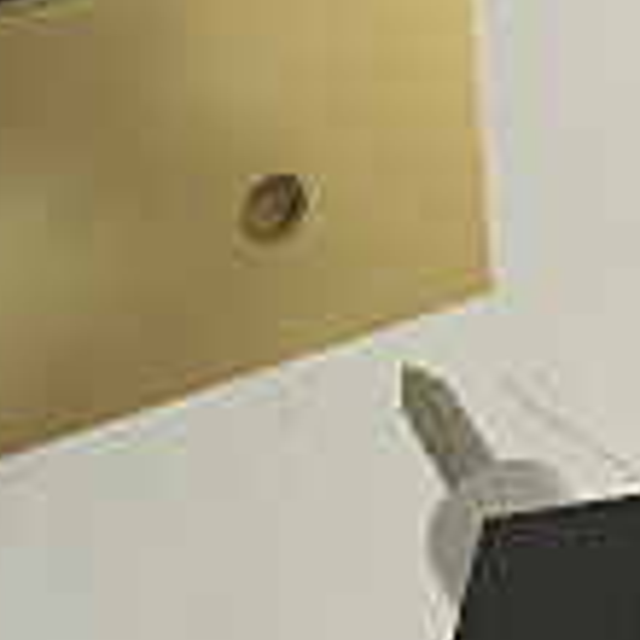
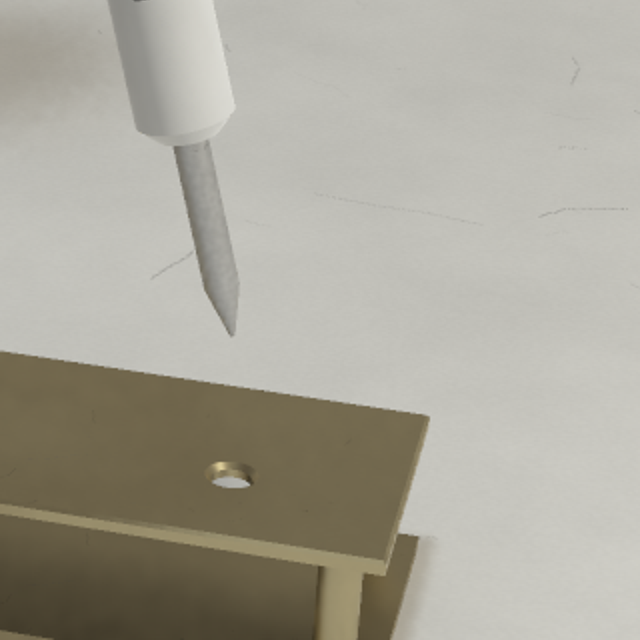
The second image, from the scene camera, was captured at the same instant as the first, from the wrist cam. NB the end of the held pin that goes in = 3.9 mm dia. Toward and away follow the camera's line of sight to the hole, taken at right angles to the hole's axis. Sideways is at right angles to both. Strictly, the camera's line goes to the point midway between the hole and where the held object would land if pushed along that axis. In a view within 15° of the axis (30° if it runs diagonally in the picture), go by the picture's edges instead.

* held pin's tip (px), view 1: (406, 367)
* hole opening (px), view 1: (272, 208)
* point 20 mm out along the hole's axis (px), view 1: (398, 295)
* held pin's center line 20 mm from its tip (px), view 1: (483, 493)
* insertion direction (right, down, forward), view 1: [-0.52, -0.27, 0.81]
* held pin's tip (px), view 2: (232, 335)
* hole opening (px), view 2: (231, 474)
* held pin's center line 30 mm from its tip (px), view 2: (176, 78)
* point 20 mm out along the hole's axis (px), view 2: (242, 315)
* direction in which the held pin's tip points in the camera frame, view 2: [0.21, 0.94, 0.28]
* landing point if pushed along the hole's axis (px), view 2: (221, 499)
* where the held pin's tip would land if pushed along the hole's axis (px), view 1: (280, 275)

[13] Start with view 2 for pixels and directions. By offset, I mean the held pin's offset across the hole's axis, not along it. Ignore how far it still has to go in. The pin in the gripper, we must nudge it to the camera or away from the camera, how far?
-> Away from the camera, 5.7 mm.

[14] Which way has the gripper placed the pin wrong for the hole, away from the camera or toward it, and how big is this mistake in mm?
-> Toward the camera, 5.7 mm.

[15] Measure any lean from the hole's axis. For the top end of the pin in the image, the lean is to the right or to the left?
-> left

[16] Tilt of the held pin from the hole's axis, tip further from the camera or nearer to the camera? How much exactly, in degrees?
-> nearer, 3°

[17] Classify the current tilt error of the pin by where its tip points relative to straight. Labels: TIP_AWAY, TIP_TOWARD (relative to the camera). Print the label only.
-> TIP_TOWARD

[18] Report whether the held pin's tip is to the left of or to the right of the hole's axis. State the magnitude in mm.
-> left, 1.0 mm

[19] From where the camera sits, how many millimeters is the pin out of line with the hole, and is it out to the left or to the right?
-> 1.0 mm, to the left

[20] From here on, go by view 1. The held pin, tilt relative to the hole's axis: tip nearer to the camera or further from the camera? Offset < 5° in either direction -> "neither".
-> further
